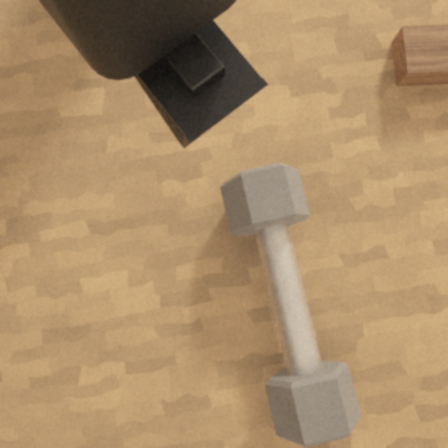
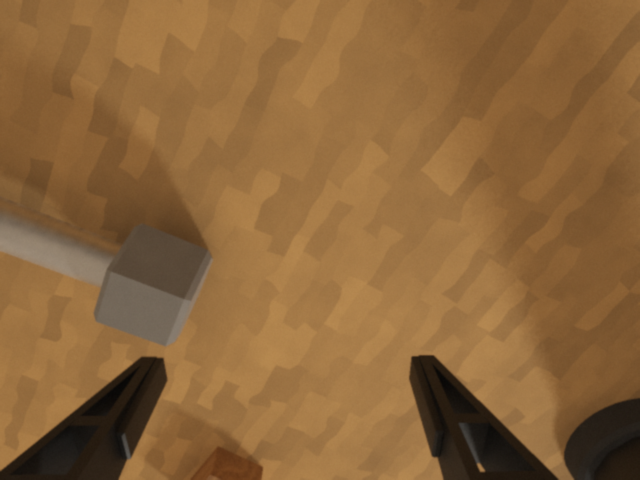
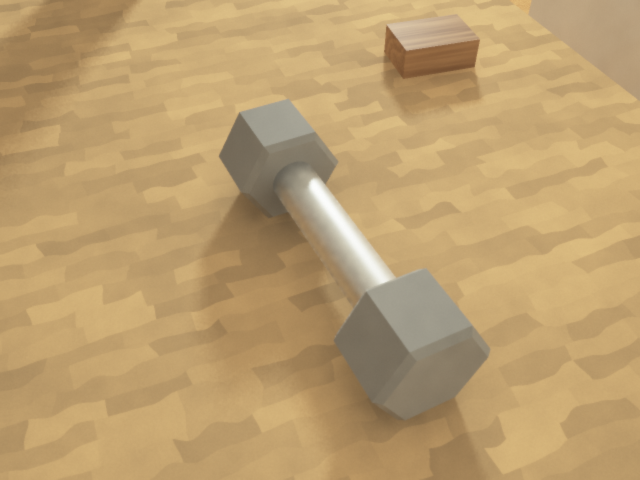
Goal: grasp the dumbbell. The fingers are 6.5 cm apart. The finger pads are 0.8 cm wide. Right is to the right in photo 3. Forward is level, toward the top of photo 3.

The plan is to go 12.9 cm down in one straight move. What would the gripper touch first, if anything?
The table
